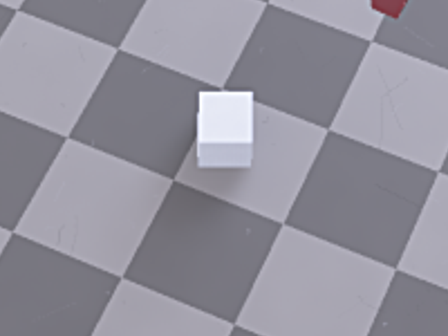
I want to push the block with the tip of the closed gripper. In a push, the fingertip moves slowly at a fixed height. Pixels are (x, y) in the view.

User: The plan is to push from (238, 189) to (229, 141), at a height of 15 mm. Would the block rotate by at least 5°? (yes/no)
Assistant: no
